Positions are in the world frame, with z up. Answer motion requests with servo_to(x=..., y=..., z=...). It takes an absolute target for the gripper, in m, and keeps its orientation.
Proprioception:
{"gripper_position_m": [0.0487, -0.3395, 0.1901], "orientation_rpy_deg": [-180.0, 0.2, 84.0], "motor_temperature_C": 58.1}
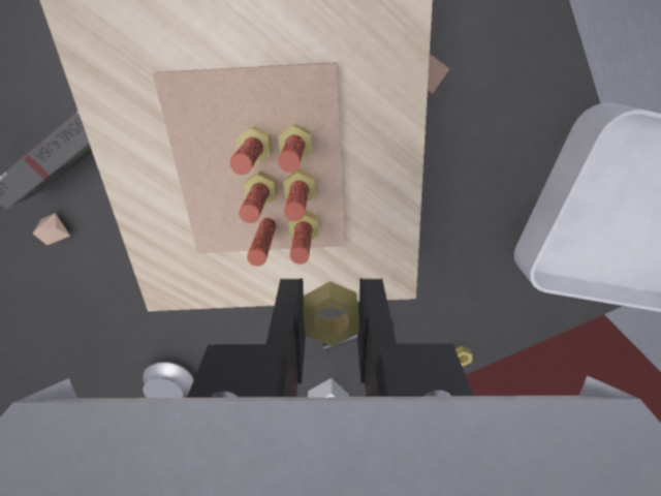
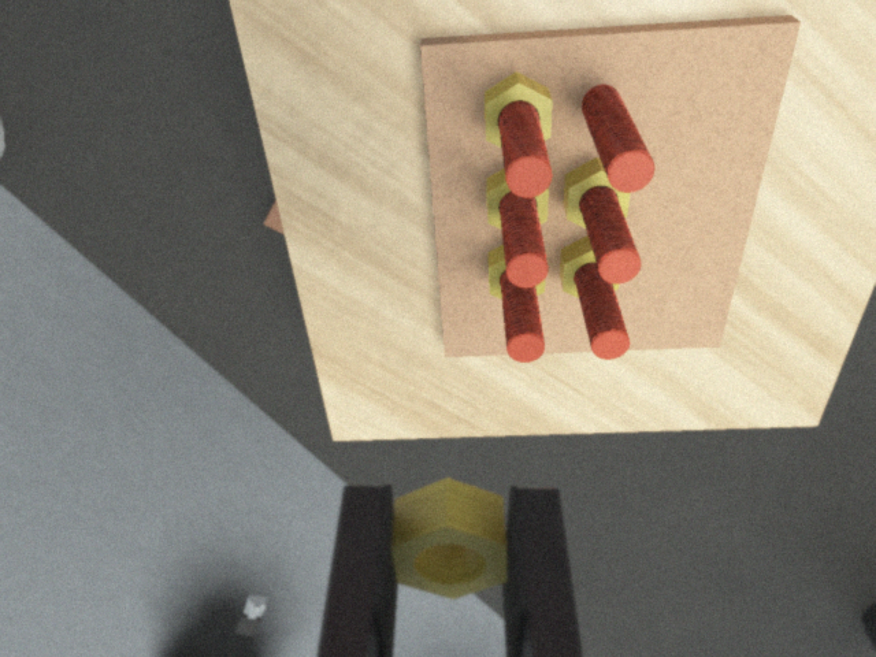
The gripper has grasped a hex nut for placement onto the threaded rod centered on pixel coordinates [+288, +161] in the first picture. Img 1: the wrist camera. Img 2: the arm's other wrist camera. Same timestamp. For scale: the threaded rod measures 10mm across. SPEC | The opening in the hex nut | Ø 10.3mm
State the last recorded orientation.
[-180.0, 0.2, 84.0]
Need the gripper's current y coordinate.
-0.3395 m
